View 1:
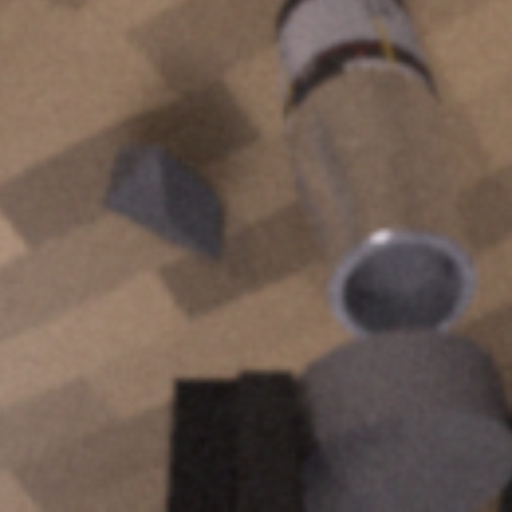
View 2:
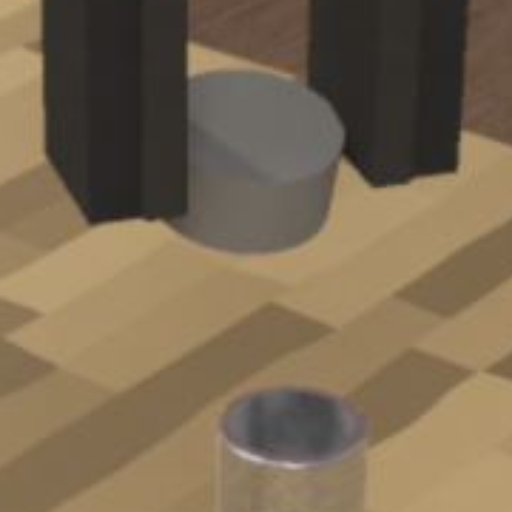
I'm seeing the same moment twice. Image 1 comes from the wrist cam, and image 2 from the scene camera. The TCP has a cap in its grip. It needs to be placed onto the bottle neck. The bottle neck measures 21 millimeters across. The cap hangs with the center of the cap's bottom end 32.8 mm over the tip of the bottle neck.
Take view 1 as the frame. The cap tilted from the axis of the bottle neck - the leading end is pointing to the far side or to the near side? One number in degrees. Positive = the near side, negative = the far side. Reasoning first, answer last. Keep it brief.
Leading end at (391, 393)
10 mm back along its center line: (404, 459)
If it were straight, that would be at (401, 447)
The difference has a component of 14.1 px to the far side
At about 6.19 px/mm, that's 14.1 / 6.19 = 2.3 mm
Its rear end leans asin(2.3 / 10) = 13° that way, so its leading end points to the near side
Final answer: 13
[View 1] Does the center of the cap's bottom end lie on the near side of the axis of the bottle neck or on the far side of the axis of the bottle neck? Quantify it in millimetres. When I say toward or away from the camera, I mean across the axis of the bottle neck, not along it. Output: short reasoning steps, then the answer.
View 1: leading end at (391, 393), bottle neck at (403, 291)
View 2: leading end at (237, 197), bottle neck at (292, 423)
Let g be the gap along the axis, d the offset away from view 1's camera, and s the offset to the right in view 1
s ≈ -4.1 mm
In view 1 it looks 12.0 mm out along the axis: 0.58 g + 0.81 d + 0.02 s = 12.0
In view 2 it looks 30.4 mm out along the axis: 0.85 g - 0.44 d + 0.3 s = 30.4
Solving: g = 32.8 mm, d = -8.6 mm
Final answer: Near side, 8.6 mm
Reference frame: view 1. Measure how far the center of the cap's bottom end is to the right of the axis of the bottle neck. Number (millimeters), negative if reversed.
-4.1
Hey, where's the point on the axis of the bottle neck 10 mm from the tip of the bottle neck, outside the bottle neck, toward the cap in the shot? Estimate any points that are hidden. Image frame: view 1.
(412, 331)
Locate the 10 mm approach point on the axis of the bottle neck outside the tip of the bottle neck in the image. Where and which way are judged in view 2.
(294, 362)
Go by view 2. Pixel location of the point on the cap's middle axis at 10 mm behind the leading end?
(248, 138)
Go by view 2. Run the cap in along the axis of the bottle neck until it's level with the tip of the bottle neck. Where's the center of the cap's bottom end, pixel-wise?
(234, 402)
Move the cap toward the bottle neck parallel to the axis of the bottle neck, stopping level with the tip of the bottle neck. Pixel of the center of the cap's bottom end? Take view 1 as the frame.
(364, 249)
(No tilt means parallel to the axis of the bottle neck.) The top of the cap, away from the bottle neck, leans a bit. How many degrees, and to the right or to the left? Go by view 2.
7° to the right
